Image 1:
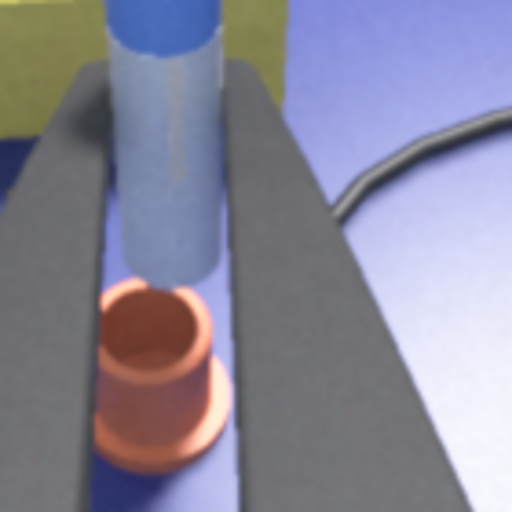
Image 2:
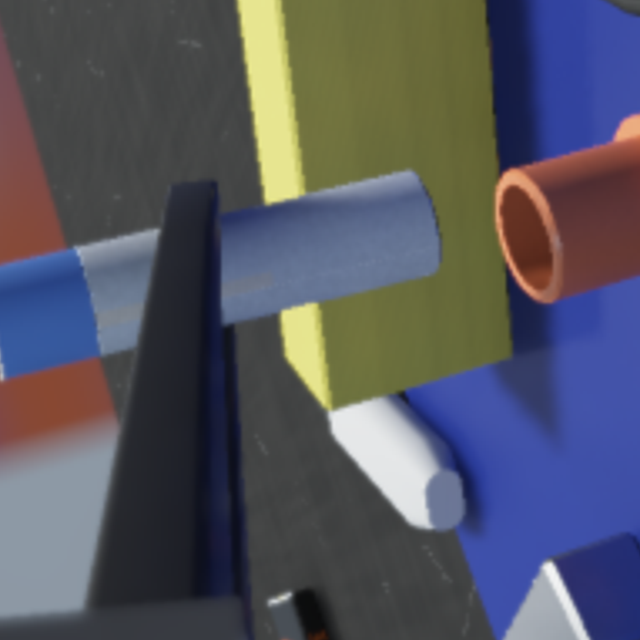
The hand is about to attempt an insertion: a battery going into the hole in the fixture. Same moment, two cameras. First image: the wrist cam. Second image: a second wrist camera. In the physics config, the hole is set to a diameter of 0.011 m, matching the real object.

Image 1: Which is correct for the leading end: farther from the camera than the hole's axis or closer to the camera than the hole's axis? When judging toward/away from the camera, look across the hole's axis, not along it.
Farther
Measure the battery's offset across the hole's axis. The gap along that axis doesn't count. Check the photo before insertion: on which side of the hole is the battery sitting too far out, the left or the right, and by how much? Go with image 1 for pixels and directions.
The right, 2.9 mm
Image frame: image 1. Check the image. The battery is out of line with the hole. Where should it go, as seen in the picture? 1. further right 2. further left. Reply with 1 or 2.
2
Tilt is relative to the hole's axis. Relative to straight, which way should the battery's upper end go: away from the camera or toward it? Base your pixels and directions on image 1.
Its upper end should go toward the camera.
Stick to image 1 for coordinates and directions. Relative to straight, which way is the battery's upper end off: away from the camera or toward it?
Its upper end is off away from the camera.
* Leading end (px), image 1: (172, 252)
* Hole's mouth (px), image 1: (148, 328)
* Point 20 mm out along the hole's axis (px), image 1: (142, 222)
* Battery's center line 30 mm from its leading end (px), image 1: (165, 50)
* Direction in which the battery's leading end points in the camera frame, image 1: [0.01, 0.75, 0.66]
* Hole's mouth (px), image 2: (525, 237)
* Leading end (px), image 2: (423, 221)
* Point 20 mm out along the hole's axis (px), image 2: (340, 290)
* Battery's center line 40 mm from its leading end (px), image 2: (28, 316)
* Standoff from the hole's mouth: 9.4 mm
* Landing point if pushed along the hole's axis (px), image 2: (508, 198)
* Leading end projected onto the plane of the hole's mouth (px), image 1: (174, 300)
